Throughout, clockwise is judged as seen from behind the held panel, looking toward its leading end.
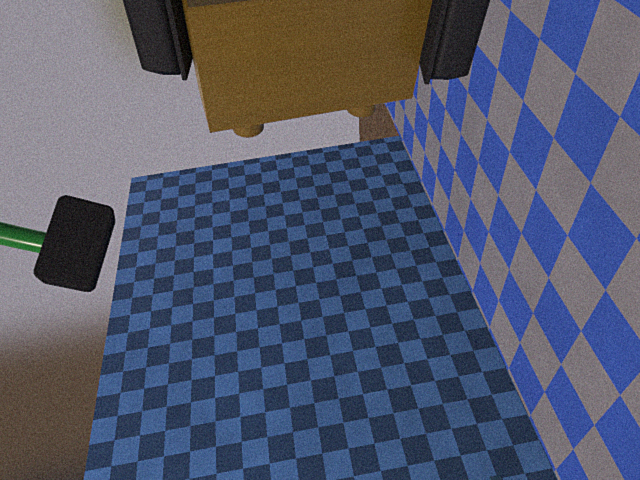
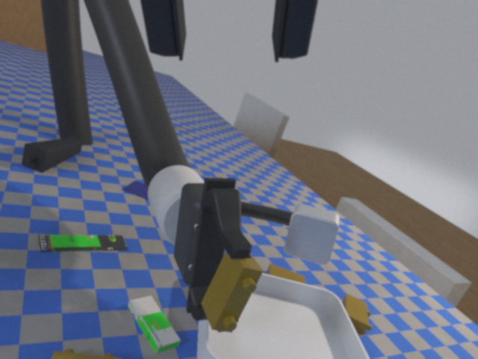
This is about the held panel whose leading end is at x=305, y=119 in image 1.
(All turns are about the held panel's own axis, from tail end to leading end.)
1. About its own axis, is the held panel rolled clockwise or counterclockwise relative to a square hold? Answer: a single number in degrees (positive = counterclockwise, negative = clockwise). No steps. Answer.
16

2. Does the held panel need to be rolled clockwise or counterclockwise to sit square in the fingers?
clockwise
